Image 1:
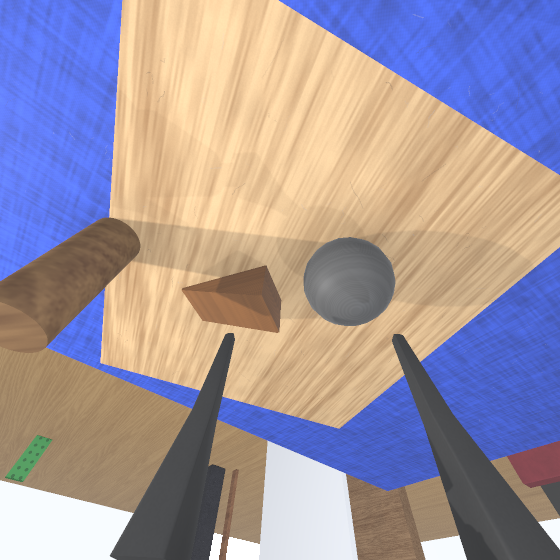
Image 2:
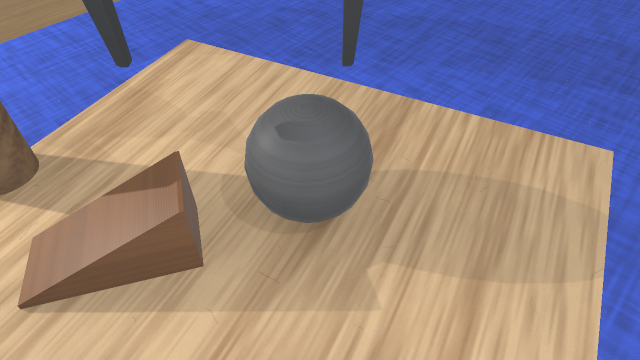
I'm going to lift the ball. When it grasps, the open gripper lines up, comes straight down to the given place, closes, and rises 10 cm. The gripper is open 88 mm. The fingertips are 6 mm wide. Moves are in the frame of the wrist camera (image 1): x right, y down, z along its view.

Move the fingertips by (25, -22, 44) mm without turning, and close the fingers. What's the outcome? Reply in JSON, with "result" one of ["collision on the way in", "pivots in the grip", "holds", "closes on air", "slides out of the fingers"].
{"result": "holds"}
